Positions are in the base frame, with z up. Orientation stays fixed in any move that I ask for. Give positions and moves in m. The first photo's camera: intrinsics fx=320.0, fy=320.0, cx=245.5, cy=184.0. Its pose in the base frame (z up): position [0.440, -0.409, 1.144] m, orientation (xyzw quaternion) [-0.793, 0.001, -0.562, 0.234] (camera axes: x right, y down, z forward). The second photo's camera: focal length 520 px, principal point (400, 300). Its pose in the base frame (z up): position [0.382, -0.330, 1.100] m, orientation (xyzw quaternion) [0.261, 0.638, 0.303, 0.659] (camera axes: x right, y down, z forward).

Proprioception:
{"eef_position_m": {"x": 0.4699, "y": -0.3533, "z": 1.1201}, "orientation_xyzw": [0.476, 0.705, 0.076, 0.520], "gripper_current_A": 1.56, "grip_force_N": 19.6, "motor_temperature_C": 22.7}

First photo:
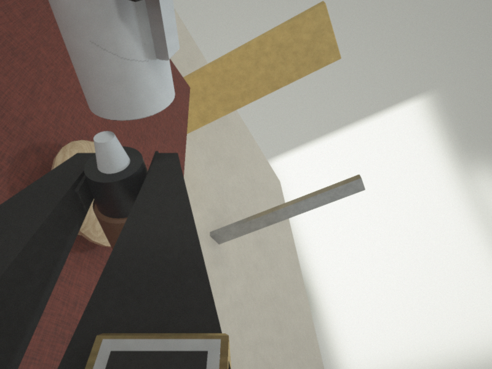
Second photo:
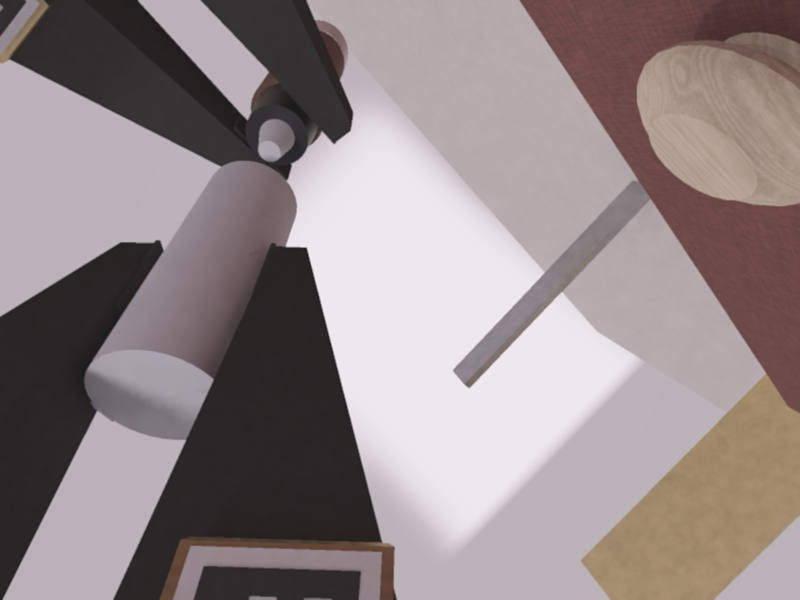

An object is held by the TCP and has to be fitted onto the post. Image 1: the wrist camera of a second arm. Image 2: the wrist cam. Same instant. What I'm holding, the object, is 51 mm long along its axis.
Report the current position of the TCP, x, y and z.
{"x": 0.4699, "y": -0.3533, "z": 1.1201}
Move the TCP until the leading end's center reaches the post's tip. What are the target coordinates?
{"x": 0.4709, "y": -0.3579, "z": 1.1104}
